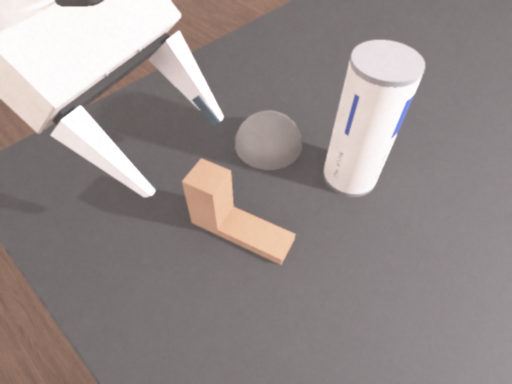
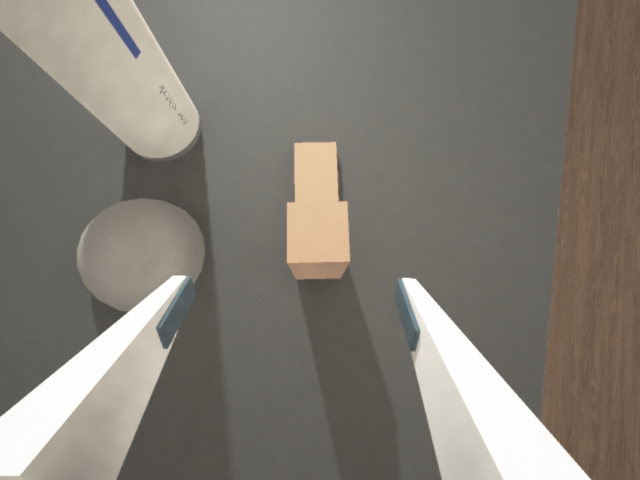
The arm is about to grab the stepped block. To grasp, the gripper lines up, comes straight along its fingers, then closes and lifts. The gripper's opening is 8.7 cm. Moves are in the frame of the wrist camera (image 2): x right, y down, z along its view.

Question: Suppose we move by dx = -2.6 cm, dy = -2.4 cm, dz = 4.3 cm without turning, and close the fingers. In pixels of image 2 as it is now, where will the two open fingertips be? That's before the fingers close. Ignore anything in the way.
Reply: (178, 233) and (331, 234)

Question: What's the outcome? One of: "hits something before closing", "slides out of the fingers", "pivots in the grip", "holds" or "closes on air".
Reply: hits something before closing

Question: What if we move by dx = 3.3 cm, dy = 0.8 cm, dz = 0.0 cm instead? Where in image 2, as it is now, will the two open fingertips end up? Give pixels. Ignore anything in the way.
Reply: (269, 305) and (471, 307)

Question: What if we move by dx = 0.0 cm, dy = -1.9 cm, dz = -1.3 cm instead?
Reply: (180, 242) and (404, 244)

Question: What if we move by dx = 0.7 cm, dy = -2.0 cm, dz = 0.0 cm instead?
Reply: (210, 239) and (412, 241)

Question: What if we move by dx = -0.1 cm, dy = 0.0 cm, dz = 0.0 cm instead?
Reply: (192, 285) and (394, 287)

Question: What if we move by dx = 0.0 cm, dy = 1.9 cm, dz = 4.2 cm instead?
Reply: (224, 307) and (377, 309)

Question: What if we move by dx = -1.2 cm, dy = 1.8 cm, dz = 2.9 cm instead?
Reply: (194, 311) and (359, 313)

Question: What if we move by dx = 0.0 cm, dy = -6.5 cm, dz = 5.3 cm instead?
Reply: (229, 164) and (374, 166)

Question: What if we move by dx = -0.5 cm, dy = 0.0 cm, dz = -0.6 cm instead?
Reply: (175, 287) and (387, 290)
